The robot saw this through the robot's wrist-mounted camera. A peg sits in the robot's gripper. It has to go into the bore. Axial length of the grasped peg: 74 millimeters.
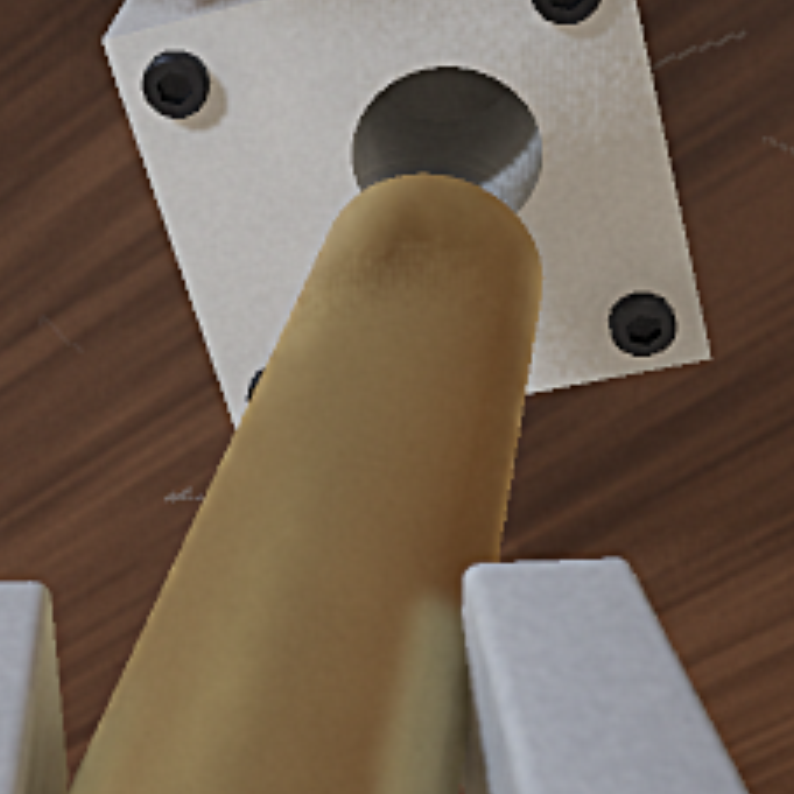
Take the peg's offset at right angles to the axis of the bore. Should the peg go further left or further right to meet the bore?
right

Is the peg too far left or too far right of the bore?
left

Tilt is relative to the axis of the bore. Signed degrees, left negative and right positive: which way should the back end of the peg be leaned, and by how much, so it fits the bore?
+8°
